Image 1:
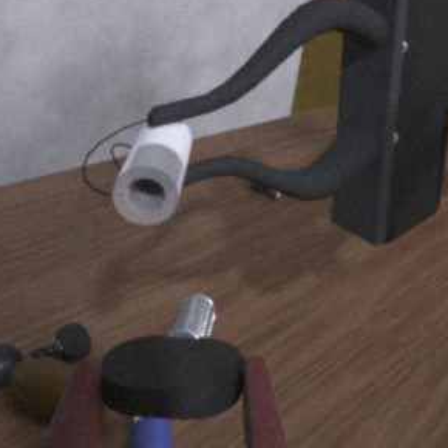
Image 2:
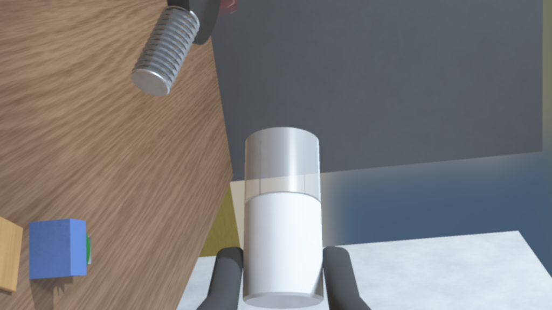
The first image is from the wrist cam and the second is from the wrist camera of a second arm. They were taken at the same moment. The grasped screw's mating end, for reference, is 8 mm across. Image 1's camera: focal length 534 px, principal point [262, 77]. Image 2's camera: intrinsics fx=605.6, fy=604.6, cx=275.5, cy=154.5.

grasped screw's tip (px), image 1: [198, 311]
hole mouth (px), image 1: [145, 196]
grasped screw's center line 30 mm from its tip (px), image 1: [166, 391]
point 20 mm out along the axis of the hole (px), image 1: [126, 250]
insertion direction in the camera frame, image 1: [-0.03, -0.29, 0.96]
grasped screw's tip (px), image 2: [149, 84]
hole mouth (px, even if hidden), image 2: [282, 143]
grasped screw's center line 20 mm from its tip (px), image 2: [187, 6]
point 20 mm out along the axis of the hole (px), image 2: [281, 57]
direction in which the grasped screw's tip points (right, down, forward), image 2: [-0.28, 0.84, -0.47]
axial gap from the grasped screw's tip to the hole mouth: 6.9 mm
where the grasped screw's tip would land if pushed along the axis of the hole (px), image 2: [146, 117]
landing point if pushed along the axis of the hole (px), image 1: [200, 290]
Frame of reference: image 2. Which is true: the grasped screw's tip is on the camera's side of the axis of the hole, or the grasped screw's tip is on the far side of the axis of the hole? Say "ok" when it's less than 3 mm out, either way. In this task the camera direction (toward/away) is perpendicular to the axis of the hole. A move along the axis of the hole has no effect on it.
camera's side
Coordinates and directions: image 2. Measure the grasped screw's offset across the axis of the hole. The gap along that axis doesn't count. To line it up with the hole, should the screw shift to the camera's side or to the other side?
the other side
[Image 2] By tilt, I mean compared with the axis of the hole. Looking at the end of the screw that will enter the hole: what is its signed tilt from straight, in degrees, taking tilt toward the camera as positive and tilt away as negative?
3°
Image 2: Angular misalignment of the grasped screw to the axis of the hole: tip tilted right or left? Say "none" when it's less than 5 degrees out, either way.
left
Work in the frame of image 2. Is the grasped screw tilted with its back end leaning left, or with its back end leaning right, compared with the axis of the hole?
right
